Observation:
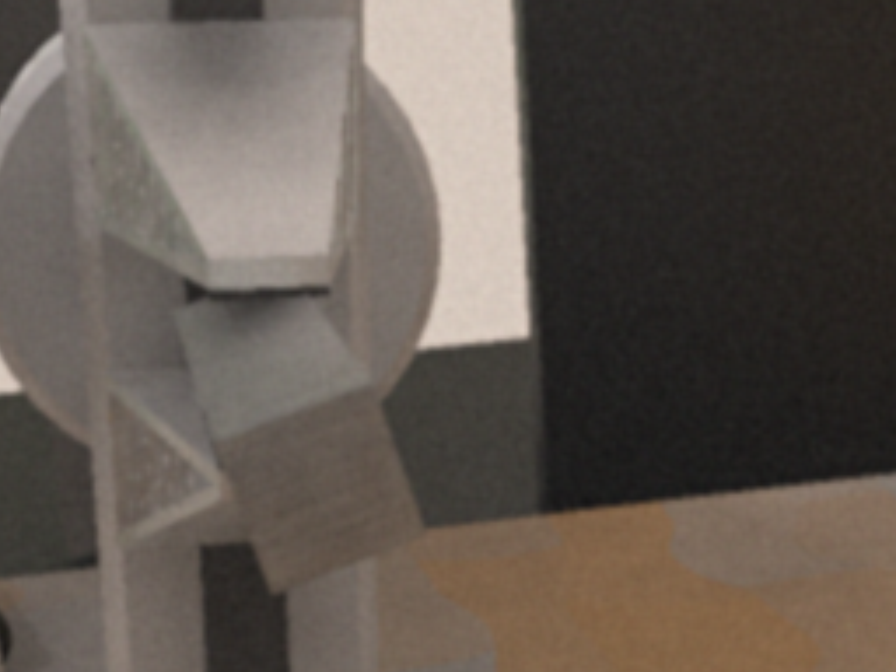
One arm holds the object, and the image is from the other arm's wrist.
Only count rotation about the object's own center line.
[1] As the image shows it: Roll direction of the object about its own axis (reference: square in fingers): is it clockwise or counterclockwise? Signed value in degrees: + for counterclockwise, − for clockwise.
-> 18

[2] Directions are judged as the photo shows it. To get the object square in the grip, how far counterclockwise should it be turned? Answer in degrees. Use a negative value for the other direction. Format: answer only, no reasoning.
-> -18
